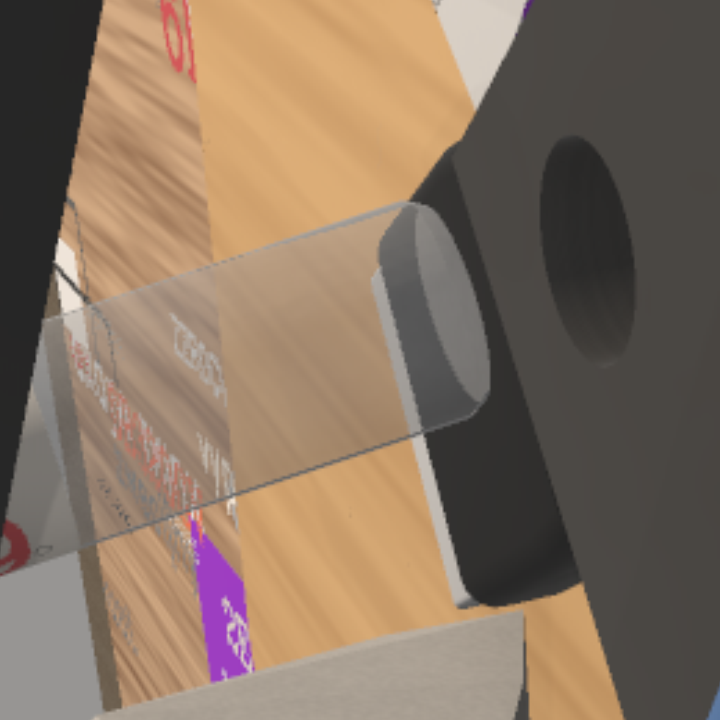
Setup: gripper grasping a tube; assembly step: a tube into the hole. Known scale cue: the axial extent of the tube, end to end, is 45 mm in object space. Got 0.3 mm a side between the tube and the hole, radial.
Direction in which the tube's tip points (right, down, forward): [0.95, -0.32, 0.00]
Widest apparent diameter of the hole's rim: 234 px
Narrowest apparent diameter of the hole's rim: 89 px
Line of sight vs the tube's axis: 77 degrees
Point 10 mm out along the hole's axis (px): [409, 289]
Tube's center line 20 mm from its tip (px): [93, 425]
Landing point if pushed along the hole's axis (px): [603, 272]
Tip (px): [452, 304]
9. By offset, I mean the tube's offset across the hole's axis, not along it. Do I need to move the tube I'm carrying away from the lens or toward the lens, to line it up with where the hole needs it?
I need to move it away from the lens.
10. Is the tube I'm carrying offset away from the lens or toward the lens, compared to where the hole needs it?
It's offset toward the lens.
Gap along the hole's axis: 8 mm
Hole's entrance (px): [585, 252]
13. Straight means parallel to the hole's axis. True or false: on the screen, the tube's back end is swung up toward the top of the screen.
False
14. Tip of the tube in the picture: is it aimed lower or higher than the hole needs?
higher
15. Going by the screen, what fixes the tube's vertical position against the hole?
Bring it higher
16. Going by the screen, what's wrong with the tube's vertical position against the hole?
It's low
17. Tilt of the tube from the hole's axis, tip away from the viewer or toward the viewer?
Toward
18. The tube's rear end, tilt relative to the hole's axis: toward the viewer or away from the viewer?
Away
